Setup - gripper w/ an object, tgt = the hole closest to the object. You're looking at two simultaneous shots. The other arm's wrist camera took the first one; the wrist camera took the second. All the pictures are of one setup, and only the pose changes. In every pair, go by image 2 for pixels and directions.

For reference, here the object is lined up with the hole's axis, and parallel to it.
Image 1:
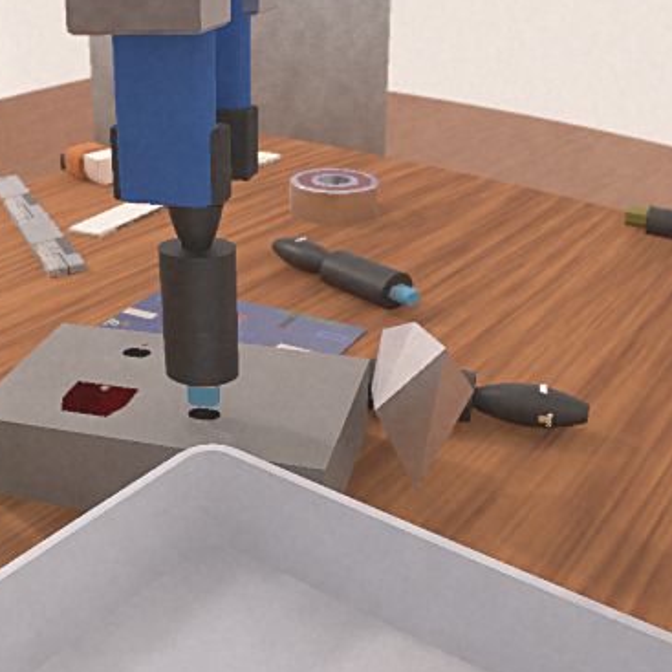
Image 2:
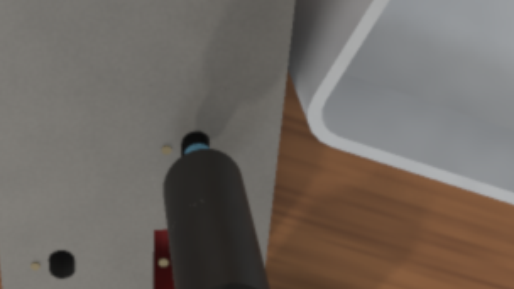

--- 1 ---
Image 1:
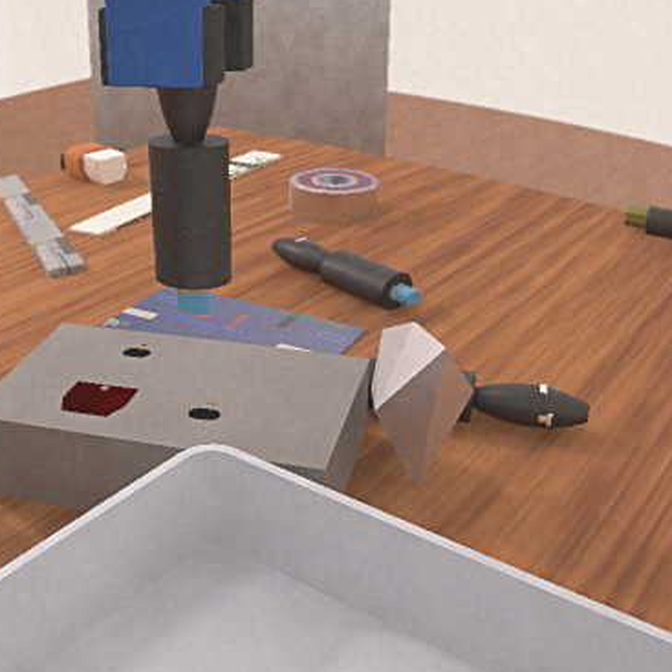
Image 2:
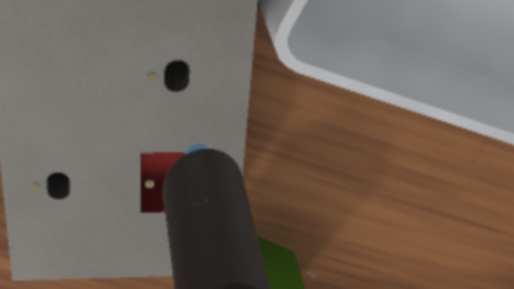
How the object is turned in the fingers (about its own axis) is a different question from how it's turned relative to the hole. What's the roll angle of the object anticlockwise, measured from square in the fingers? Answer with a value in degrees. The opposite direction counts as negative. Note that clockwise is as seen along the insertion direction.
-4
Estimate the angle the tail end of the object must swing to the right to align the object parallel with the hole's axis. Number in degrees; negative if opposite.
0
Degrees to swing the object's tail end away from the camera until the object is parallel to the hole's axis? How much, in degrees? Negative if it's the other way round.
0
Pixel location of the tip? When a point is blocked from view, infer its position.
[197, 160]
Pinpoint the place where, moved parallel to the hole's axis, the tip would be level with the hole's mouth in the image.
[182, 78]
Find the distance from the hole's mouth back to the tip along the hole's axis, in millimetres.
28.5 mm
